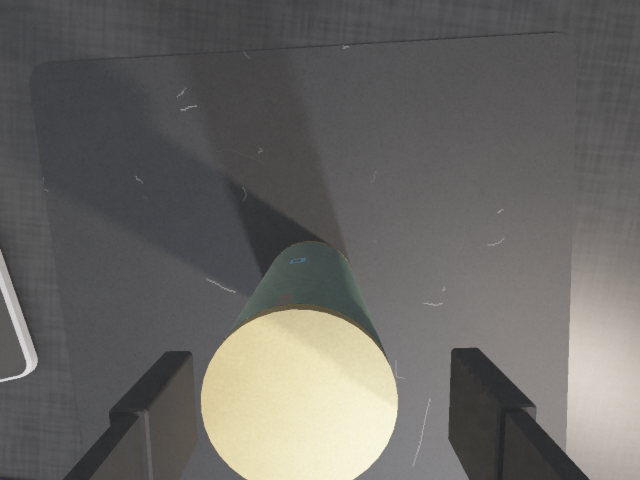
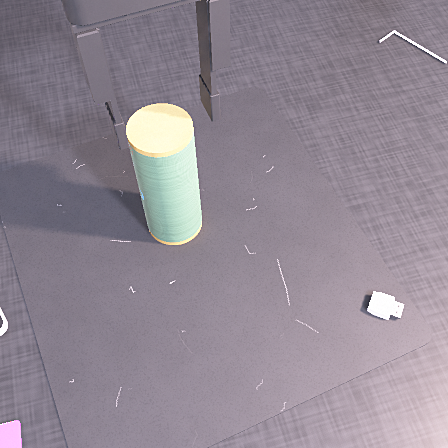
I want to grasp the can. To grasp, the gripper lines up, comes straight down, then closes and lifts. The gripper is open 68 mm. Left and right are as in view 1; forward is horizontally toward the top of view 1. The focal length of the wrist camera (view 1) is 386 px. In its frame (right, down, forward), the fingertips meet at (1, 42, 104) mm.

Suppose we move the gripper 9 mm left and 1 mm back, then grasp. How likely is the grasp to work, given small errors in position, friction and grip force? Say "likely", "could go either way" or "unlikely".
could go either way
